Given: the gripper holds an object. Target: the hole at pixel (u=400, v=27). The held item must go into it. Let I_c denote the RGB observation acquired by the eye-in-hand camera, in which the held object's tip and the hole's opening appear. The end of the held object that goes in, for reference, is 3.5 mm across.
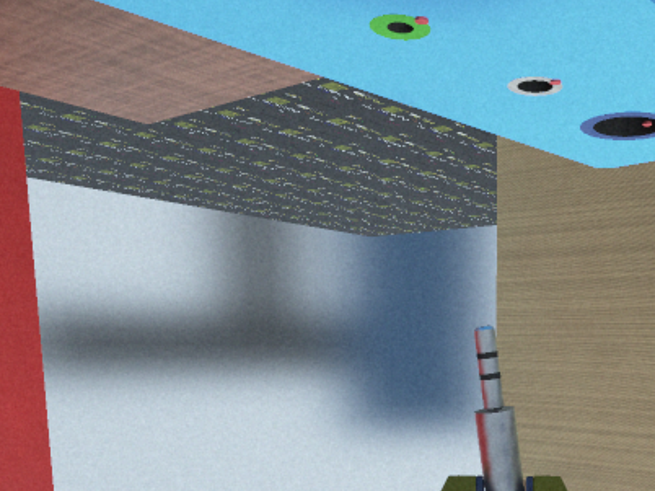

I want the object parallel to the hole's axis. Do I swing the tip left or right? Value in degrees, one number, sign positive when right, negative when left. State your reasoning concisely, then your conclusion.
Tip at x=483, y=326
20 mm back along its center line: x=498, y=444
If it were straight, that would be at x=483, y=446
The difference has a component of 15.7 px right
At about 5.87 px/mm, that's 15.7 / 5.87 = 2.7 mm
Its rear end leans asin(2.7 / 20) = 8° that way, so its tip points left
Answer: 8
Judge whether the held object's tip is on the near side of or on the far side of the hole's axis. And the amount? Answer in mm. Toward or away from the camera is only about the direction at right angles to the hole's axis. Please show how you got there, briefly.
Tip at x=483, y=326, hole at x=400, y=27
Gap along the axis ≈ 44.9 mm
Pushed straight in, it lands at x=484, y=34
Its miss has a component of 2.2 px to the far side
Scale that way ≈ 2.7 px/mm
Offset = 2.2 / 2.7 = 0.8 mm
Answer: 0.8 mm to the far side
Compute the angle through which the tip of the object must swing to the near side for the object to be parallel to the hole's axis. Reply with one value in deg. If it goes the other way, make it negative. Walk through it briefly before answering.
Tip at x=483, y=326
20 mm back along its center line: x=498, y=444
If it were straight, that would be at x=483, y=446
The difference has a component of 0.8 px to the far side
At about 0.92 px/mm, that's 0.8 / 0.92 = 0.9 mm
Its rear end leans asin(0.9 / 20) = 3° that way, so its tip points to the near side
Answer: -3
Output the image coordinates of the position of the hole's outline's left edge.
x=386, y=26
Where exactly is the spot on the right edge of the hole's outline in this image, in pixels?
x=413, y=28
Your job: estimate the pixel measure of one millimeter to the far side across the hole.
2.8
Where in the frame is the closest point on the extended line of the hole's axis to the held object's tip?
x=404, y=325
